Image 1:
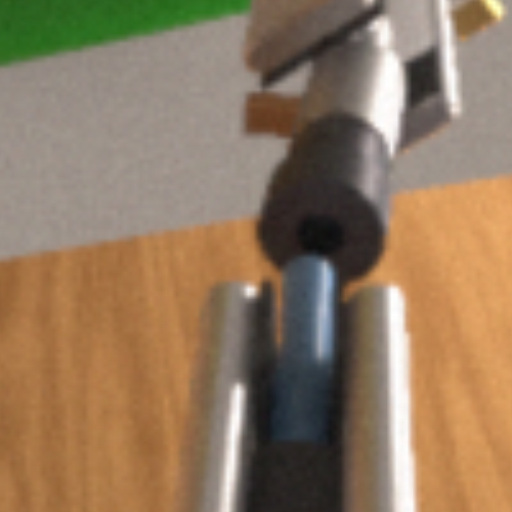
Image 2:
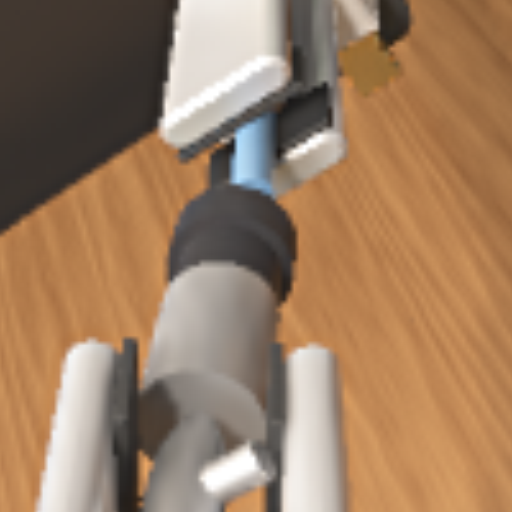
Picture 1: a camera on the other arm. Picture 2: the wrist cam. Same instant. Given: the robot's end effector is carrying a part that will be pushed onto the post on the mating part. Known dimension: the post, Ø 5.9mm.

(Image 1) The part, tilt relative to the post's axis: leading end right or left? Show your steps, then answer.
Leading end at x=321, y=235
50 mm back along its center line: x=360, y=67
If it were straight, that would be at x=328, y=62
The difference has a component of 32.1 px right
At about 6.45 px/mm, that's 32.1 / 6.45 = 5.0 mm
Its rear end leans asin(5.0 / 50) = 6° that way, so its leading end points left
Answer: Left
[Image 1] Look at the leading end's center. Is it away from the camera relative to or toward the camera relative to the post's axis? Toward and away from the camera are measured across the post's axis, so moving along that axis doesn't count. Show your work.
Image 1: leading end at x=321, y=235, post at x=307, y=277
Image 2: leading end at x=235, y=240, post at x=253, y=196
Let g be the gap along the axis, d the offset away from image 1's camera, and s the offset to the right in image 1
s ≈ 1.4 mm
In image 1 it looks 5.3 mm out along the axis: 0.56 g - 0.83 d + 0.01 s = 5.3
In image 2 it looks 5.9 mm out along the axis: 0.49 g + 0.54 d - 0.69 s = 5.9
Solving: g = 12.1 mm, d = 1.8 mm
Answer: Away
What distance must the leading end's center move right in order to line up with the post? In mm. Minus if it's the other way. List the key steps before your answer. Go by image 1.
Leading end at x=321, y=235, post at x=307, y=277
Gap along the axis ≈ 12.0 mm
Pushed straight on, it lands at x=318, y=290
Its miss has a component of 11.7 px right
Scale that way ≈ 8.44 px/mm
Offset = 11.7 / 8.44 = 1.4 mm
Answer: -1.4
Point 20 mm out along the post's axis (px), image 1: x=312, y=190
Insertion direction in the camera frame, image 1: [0.00, 0.58, -0.82]
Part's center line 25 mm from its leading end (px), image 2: x=217, y=334
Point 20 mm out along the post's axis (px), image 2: x=251, y=272
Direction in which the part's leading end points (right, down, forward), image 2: [0.08, -0.55, 0.83]
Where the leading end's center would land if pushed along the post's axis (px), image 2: x=237, y=196
